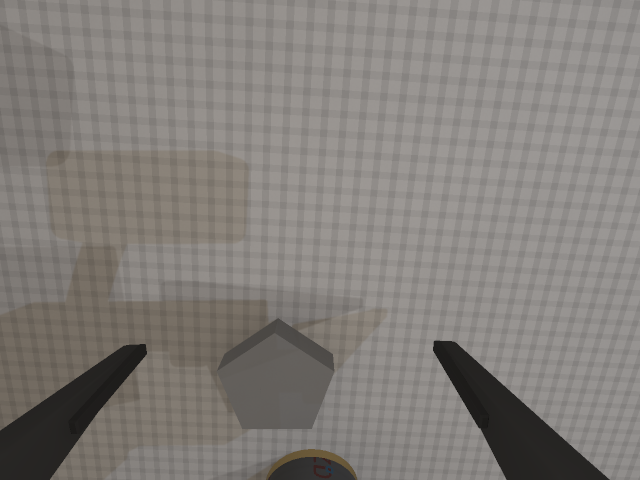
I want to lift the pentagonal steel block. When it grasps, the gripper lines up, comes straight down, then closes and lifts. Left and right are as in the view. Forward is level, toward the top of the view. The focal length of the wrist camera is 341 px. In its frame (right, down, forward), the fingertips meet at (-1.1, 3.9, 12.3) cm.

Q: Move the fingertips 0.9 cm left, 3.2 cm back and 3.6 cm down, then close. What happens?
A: It's held firmly, and lifts cleanly.
